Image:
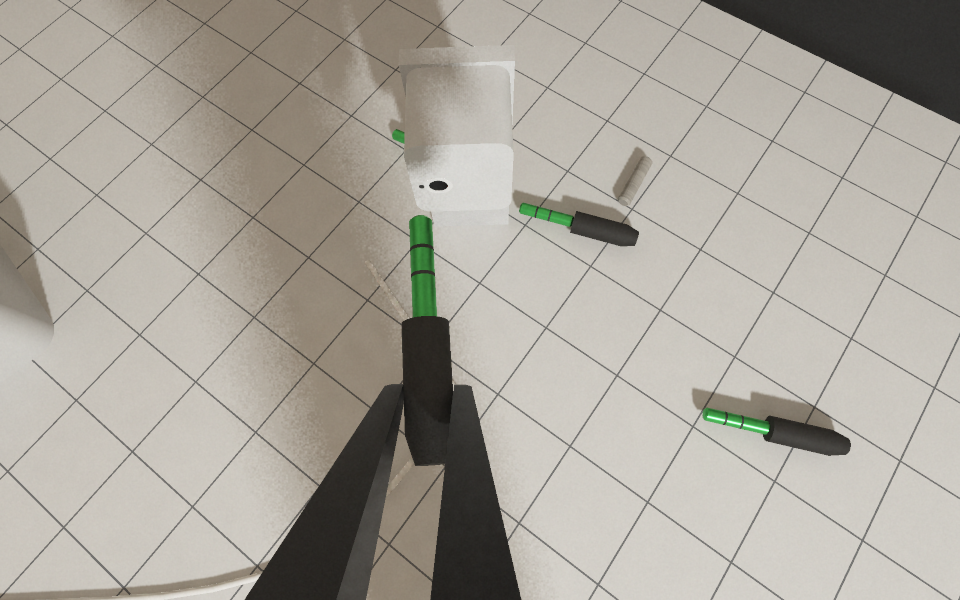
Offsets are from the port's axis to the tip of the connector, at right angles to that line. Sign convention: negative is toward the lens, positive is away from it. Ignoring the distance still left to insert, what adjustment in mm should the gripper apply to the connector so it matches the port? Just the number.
47.4
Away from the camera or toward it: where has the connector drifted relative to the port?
Toward it
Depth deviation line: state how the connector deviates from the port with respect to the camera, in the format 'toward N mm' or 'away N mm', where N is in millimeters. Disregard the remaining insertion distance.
toward 47.4 mm
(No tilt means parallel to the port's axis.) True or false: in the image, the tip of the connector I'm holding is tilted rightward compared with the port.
False
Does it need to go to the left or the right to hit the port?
right
